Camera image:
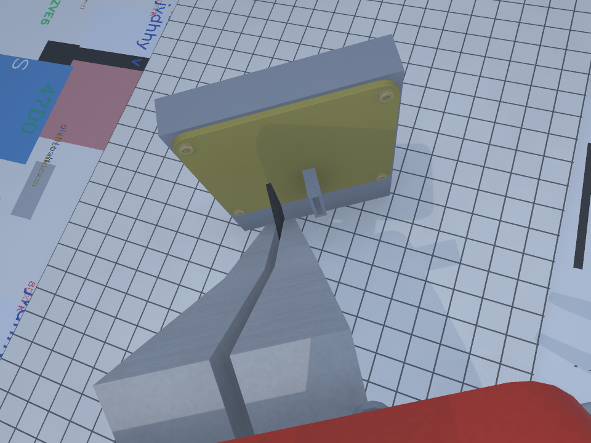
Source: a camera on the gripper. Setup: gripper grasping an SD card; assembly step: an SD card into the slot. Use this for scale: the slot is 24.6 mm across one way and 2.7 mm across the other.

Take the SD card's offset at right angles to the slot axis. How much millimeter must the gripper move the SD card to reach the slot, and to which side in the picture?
18.0 mm to the right
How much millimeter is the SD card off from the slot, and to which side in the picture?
18.0 mm to the left
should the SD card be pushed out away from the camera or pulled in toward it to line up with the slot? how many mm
pushed out away from the camera, 27.7 mm
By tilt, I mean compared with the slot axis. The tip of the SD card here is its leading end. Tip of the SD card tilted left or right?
Left
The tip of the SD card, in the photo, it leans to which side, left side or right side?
left
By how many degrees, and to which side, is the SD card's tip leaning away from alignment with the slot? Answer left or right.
2.4 degrees, left
